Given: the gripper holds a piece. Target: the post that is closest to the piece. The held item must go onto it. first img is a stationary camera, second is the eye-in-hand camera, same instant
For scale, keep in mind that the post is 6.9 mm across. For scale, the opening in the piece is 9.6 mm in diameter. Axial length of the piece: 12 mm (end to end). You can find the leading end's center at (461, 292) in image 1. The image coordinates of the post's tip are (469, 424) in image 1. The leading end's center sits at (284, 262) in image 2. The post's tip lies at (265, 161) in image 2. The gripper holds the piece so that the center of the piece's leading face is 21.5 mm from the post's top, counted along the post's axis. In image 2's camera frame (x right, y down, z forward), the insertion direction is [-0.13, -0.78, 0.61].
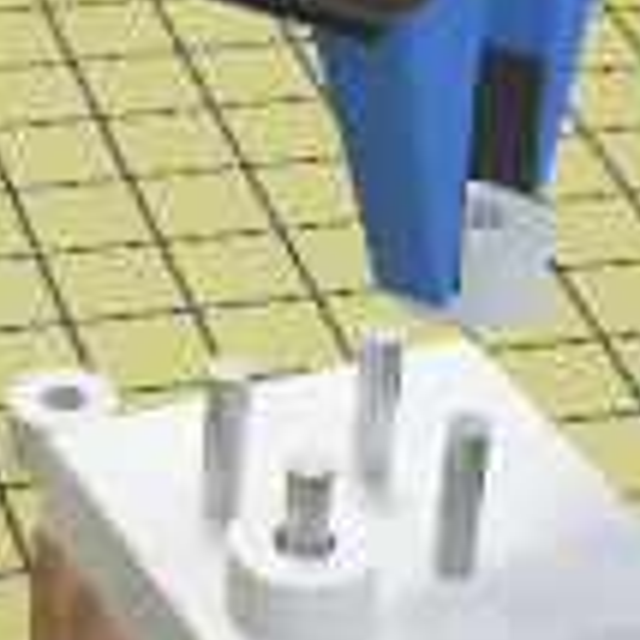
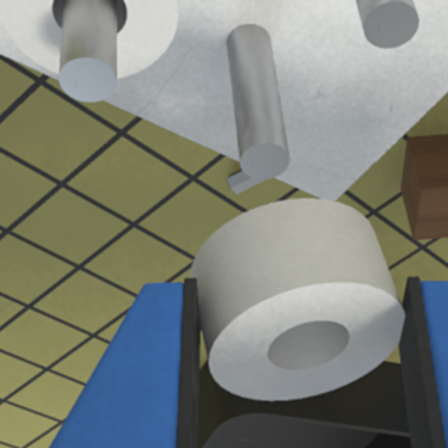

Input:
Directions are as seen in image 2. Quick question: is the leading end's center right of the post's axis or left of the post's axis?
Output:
right
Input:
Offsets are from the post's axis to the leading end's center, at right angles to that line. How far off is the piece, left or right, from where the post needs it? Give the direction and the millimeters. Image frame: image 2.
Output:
1 mm right
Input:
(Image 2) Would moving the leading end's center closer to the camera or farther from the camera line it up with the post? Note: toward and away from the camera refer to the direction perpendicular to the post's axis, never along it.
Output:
farther
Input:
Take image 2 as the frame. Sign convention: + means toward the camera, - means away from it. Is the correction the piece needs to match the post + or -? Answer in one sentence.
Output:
The correction is -.
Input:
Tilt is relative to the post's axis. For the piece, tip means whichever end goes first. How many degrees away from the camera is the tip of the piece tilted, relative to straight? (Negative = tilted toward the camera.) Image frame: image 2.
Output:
-2°
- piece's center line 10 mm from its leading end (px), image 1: (473, 230)
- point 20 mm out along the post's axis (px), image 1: (483, 310)
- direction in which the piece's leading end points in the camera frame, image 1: [-0.11, 0.83, 0.54]
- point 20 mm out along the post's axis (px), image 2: (280, 273)
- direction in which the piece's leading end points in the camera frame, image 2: [-0.25, -0.78, 0.57]
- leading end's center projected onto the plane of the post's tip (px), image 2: (267, 140)
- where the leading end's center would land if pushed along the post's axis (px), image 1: (446, 415)
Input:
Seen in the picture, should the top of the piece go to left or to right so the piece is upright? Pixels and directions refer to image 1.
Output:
left
